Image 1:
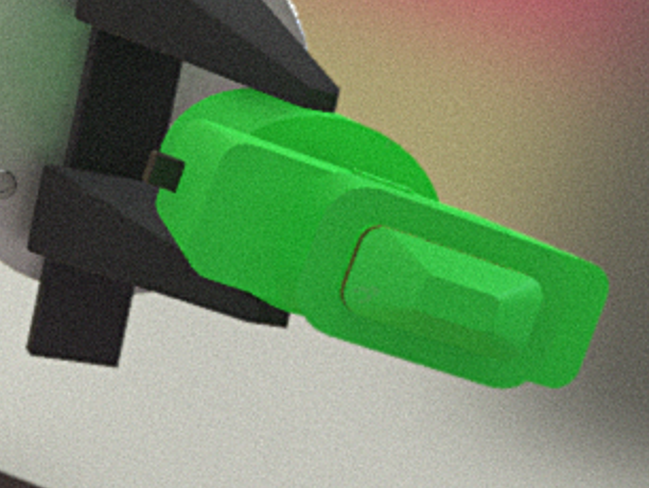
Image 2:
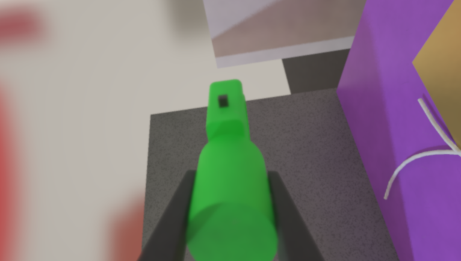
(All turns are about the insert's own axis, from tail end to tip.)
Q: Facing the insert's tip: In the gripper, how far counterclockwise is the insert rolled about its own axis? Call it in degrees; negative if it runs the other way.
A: -8
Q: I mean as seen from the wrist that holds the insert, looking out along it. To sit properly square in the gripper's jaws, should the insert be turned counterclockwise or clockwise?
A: clockwise
